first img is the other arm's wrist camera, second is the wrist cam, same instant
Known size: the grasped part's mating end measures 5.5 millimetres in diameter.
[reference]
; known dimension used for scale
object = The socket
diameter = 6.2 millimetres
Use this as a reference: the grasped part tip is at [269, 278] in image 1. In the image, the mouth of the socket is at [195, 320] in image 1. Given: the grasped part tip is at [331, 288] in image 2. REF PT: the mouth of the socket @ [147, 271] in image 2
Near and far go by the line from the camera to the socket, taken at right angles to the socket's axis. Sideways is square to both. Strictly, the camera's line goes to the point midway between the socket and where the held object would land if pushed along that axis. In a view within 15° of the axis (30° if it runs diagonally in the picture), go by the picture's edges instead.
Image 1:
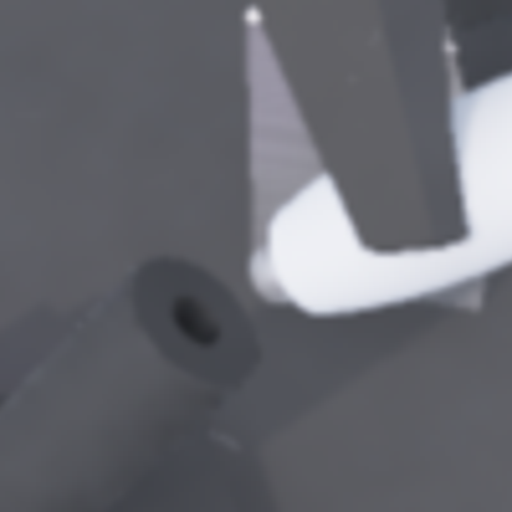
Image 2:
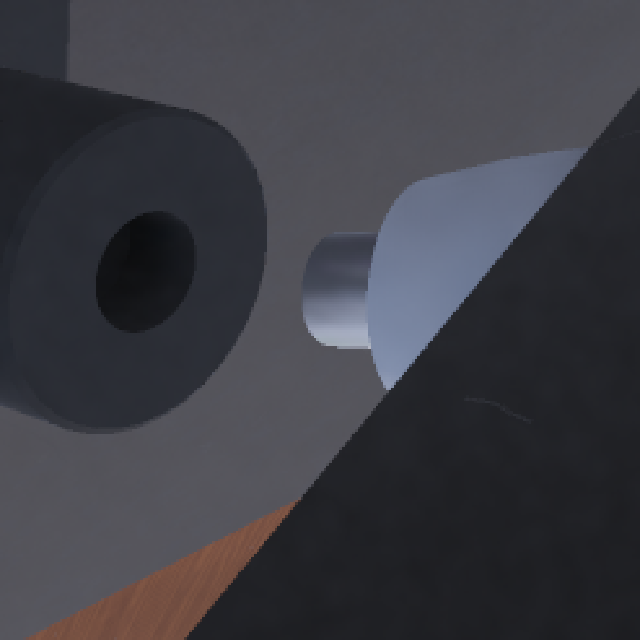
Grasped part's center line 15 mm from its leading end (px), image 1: [384, 226]
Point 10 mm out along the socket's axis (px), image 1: [251, 265]
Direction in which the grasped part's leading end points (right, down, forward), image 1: [-0.74, 0.24, 0.62]
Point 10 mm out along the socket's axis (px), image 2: [288, 313]
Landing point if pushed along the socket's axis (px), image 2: [178, 245]
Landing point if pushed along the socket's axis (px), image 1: [208, 336]
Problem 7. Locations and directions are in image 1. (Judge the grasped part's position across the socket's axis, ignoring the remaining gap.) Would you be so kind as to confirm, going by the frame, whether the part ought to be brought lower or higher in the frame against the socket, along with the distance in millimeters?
Higher, 2 mm
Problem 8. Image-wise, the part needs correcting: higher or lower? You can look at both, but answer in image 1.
Higher
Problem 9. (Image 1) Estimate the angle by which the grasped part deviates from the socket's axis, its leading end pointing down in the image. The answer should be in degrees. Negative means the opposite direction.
-15
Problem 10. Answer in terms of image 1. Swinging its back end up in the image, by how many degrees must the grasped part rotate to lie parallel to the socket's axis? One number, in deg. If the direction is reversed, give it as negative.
15
